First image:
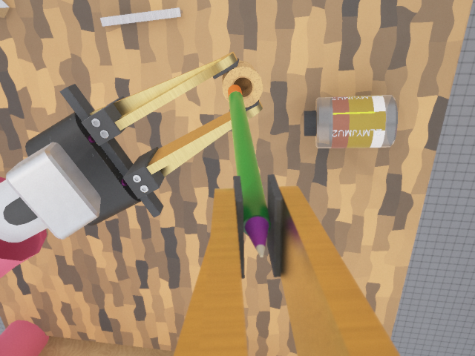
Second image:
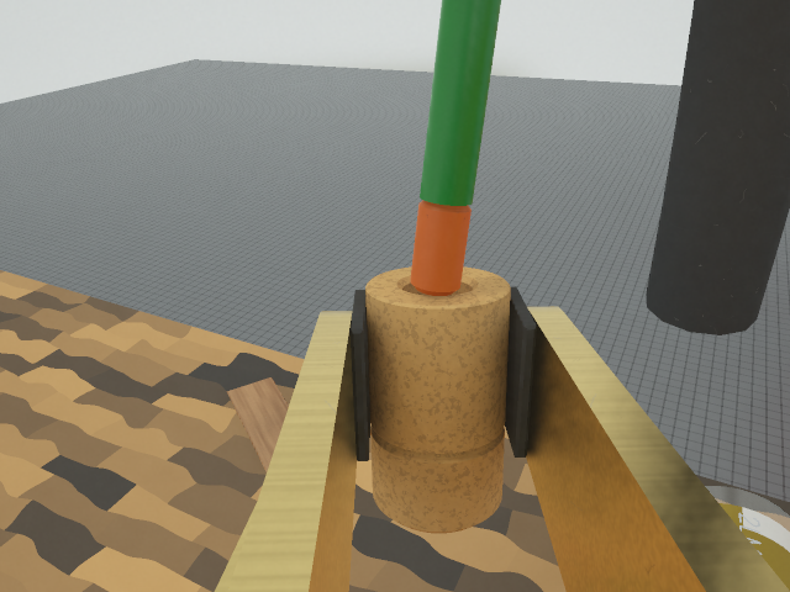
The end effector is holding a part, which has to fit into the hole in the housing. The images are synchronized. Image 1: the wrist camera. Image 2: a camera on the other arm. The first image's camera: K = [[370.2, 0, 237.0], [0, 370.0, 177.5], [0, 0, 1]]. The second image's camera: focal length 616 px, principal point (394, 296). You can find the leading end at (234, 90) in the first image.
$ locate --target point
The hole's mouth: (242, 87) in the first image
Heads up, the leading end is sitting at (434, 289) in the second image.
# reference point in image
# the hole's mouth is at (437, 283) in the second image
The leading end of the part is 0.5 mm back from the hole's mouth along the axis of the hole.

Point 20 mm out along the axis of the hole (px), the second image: (437, 156)
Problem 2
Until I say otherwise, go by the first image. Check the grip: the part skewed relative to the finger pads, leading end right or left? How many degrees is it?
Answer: Left, 0.7°
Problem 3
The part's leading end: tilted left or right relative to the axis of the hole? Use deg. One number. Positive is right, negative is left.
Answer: -0.9
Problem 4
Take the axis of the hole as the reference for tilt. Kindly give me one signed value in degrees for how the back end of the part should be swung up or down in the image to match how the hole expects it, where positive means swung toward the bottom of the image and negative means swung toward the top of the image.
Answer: -7.1°
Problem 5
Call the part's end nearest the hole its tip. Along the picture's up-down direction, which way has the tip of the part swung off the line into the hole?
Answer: Upward
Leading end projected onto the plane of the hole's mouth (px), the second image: (434, 292)
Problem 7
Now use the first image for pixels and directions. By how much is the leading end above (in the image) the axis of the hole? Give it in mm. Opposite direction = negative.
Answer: -1.7
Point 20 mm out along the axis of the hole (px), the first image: (244, 93)
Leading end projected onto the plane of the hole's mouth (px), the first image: (234, 90)
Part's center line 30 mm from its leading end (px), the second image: (460, 82)
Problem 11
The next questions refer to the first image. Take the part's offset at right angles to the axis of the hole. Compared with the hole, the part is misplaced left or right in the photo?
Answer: Left
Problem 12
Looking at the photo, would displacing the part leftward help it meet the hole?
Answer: No
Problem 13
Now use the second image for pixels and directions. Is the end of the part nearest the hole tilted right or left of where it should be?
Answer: left
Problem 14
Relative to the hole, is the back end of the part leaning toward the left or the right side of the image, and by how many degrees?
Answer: Toward the right side, 6.8 degrees
